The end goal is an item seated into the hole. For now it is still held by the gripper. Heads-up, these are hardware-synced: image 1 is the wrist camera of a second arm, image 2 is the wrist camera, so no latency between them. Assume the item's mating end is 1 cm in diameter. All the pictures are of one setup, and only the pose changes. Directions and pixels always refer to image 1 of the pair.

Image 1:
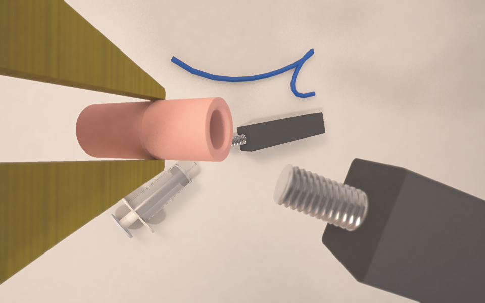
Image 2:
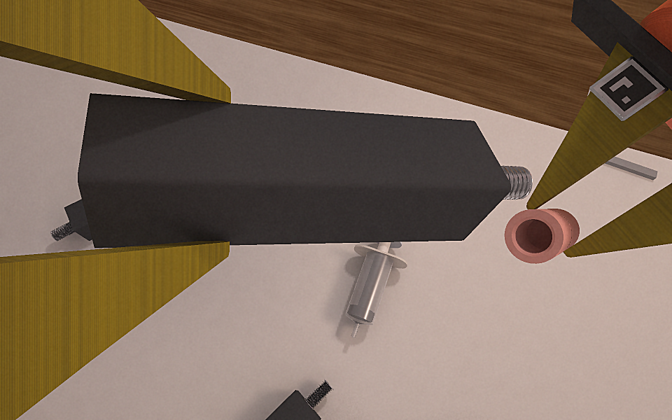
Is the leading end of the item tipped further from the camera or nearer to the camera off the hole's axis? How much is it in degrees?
nearer, 28 deg
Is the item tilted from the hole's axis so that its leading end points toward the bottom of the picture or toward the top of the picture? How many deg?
up, 19 deg
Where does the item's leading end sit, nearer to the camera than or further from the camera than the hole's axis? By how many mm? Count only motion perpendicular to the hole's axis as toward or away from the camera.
nearer, 10.7 mm
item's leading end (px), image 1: (281, 182)
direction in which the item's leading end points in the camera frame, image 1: [-0.93, -0.35, -0.10]

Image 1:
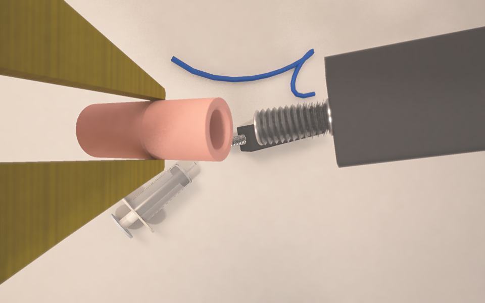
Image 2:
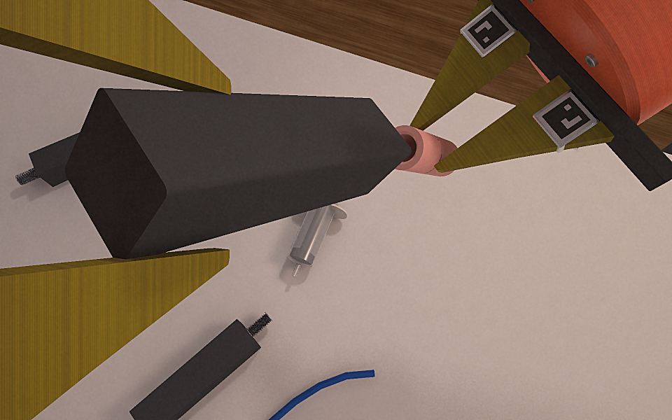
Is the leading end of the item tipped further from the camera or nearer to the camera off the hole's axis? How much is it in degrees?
nearer, 6 deg
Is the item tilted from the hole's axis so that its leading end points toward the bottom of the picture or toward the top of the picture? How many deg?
down, 8 deg
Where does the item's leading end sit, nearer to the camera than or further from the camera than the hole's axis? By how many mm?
nearer, 0.4 mm
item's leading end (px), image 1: (257, 127)
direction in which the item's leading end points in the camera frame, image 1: [-0.95, 0.12, 0.27]

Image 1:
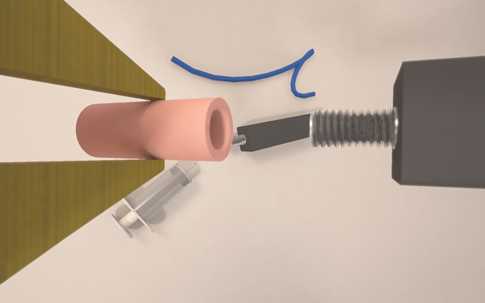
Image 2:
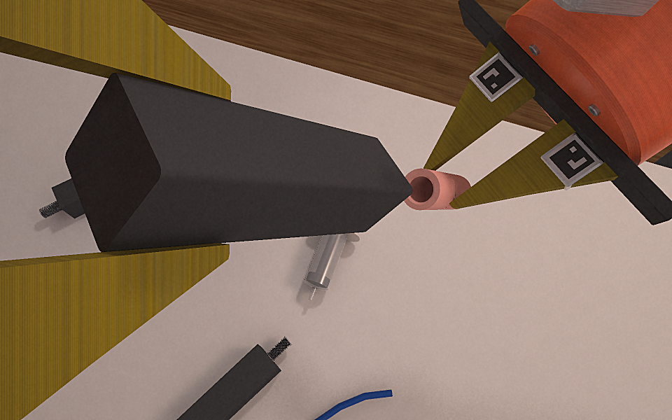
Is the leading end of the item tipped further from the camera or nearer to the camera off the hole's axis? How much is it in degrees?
0 deg
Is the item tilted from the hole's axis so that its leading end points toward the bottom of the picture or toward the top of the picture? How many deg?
0 deg
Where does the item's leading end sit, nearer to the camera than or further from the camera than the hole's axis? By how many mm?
0.0 mm
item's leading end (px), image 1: (312, 128)
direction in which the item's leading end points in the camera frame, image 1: [-0.93, -0.02, 0.37]

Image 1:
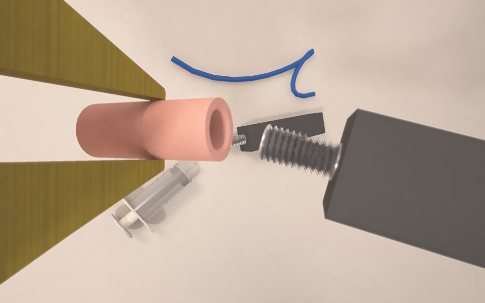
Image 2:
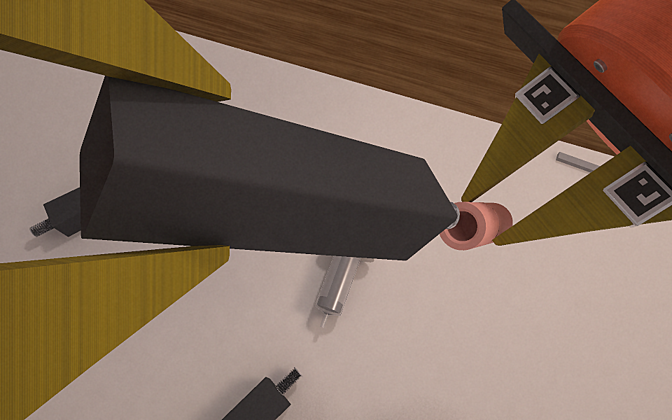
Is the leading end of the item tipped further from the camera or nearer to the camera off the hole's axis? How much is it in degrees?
nearer, 8 deg
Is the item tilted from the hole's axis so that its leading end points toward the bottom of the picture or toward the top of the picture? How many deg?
up, 15 deg
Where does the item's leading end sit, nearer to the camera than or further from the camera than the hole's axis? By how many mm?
nearer, 2.7 mm
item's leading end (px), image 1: (263, 141)
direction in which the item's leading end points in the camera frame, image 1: [-0.94, -0.27, 0.22]

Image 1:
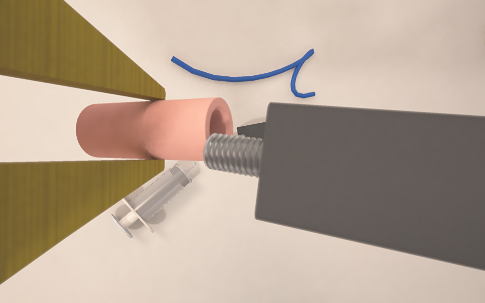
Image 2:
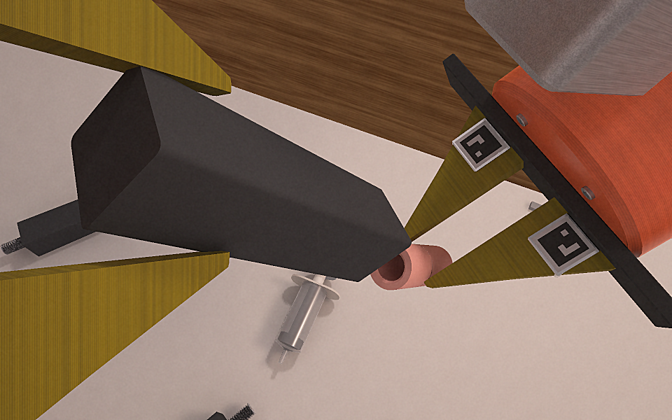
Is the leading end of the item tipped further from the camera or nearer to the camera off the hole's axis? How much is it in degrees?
further, 4 deg
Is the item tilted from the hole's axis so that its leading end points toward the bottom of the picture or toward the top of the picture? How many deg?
up, 6 deg
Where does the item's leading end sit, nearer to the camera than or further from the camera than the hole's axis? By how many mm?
nearer, 6.5 mm
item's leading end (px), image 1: (212, 151)
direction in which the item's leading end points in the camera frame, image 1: [-0.89, -0.12, 0.44]
